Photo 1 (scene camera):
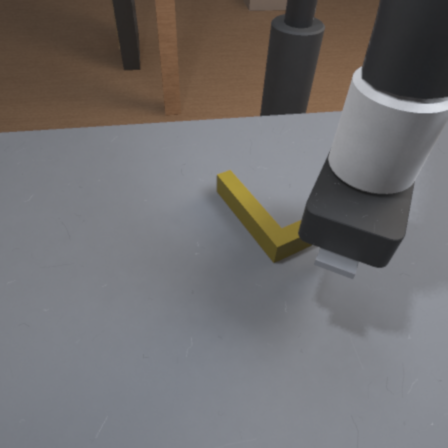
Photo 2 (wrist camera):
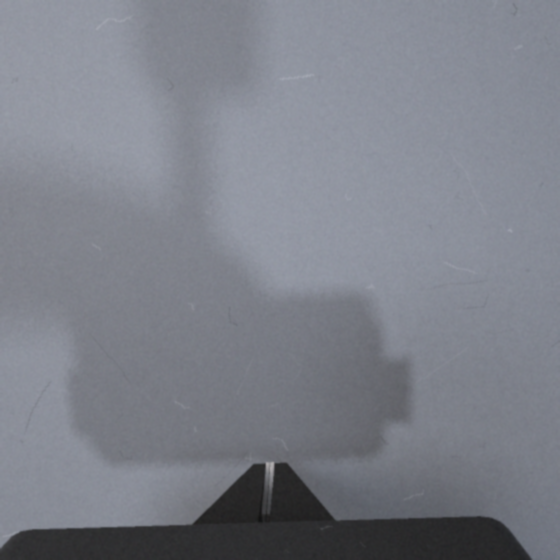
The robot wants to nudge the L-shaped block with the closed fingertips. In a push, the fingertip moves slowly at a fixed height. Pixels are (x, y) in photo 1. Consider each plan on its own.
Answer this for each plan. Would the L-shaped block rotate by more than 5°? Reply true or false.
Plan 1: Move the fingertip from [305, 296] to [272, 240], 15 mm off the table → false
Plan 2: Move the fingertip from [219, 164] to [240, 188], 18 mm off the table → false
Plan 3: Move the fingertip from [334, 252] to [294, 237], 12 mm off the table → false
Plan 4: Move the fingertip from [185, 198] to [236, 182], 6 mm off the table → true
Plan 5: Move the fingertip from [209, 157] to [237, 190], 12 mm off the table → false
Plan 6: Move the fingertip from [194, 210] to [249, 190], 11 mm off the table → true
